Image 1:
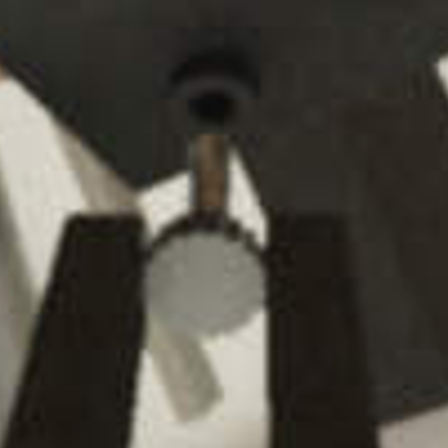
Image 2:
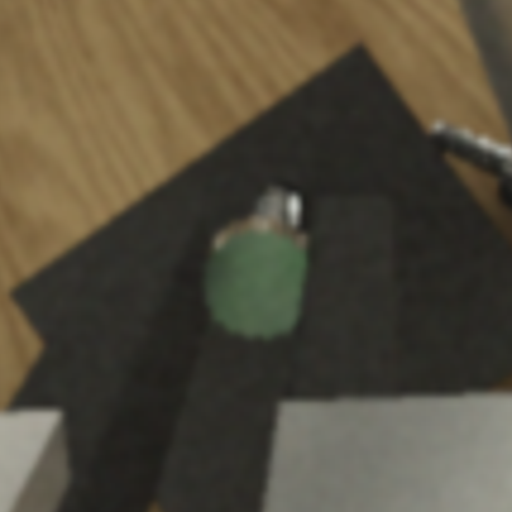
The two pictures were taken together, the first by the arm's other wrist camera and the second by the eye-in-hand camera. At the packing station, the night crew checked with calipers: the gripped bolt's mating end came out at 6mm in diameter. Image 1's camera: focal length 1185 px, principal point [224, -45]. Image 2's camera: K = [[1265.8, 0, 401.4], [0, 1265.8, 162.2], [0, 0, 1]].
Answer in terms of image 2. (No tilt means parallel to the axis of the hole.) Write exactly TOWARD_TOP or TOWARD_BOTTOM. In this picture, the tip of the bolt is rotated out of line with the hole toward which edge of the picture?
TOWARD_TOP
